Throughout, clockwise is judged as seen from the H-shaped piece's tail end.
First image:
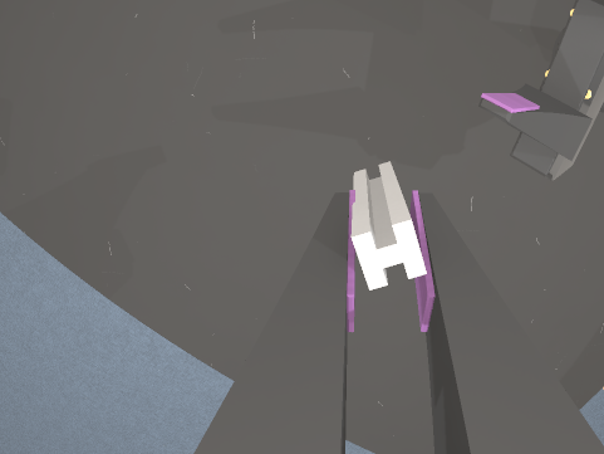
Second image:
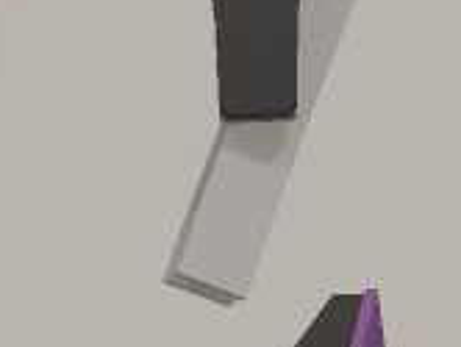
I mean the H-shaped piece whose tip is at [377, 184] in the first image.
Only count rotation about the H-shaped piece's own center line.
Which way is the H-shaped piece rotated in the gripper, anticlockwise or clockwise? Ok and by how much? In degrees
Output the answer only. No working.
Anticlockwise, 18.0°
